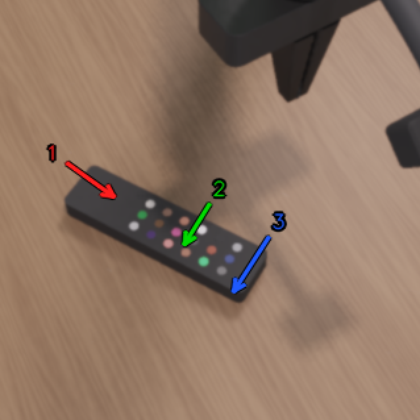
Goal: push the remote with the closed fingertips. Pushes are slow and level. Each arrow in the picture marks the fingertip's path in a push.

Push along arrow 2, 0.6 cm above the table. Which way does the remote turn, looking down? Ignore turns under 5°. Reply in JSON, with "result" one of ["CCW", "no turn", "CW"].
{"result": "CW"}
